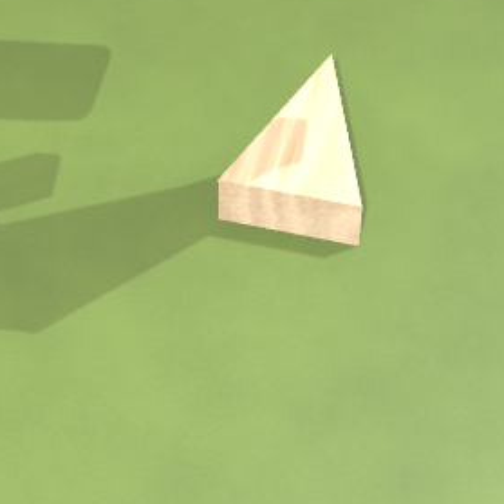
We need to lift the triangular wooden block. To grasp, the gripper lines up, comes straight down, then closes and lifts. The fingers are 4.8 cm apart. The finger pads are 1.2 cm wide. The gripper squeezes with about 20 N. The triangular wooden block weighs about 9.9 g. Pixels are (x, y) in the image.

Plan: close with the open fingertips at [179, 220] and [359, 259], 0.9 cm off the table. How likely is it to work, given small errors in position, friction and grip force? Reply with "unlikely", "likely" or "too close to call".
unlikely
